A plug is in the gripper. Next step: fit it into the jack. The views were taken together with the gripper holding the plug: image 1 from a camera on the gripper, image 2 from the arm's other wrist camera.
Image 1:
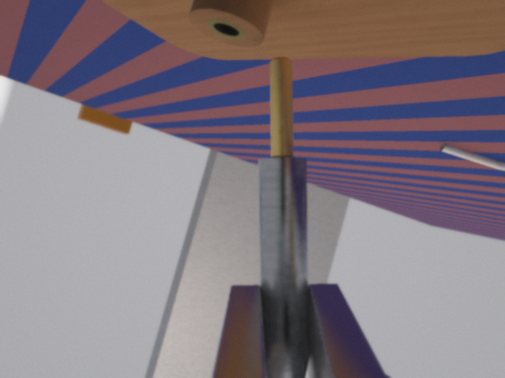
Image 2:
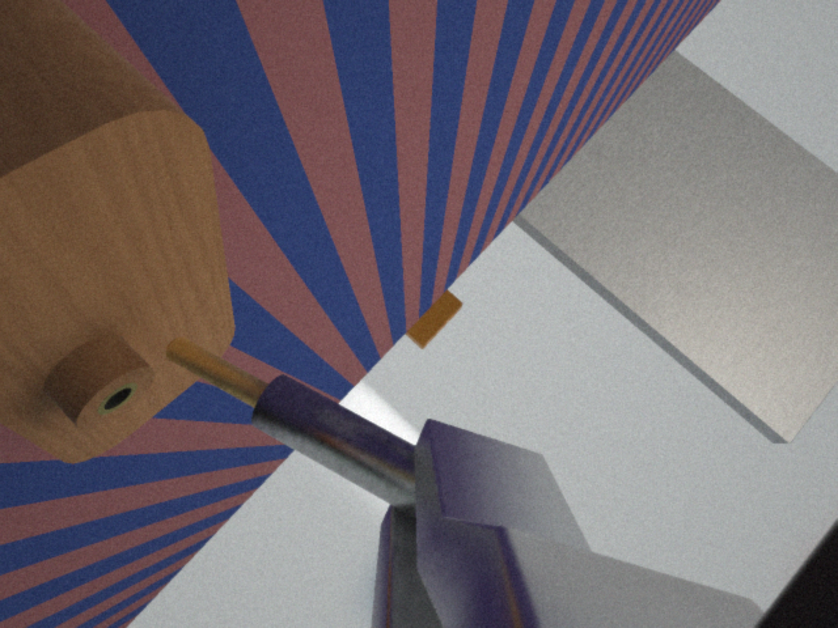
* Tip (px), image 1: [280, 59]
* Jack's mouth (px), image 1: [226, 29]
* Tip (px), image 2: [172, 346]
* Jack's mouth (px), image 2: [117, 398]
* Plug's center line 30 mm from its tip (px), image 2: [340, 439]
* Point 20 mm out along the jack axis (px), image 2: [208, 492]
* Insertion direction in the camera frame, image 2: [-0.73, -0.67, 0.13]
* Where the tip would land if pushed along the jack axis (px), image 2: [170, 344]
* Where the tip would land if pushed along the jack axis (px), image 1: [281, 56]

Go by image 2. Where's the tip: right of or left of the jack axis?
Right

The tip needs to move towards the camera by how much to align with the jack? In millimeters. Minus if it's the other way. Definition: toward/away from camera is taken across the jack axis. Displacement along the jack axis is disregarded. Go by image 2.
-3.5

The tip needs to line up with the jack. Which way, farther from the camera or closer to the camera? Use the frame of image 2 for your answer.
Farther

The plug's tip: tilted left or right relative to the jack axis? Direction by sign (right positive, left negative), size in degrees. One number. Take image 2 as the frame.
-13

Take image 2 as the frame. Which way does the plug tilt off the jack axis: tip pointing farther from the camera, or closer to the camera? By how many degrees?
Farther, 11°

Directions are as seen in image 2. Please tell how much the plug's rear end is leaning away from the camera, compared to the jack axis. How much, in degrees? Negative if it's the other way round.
-11

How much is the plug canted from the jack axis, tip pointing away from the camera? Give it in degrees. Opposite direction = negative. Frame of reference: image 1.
0
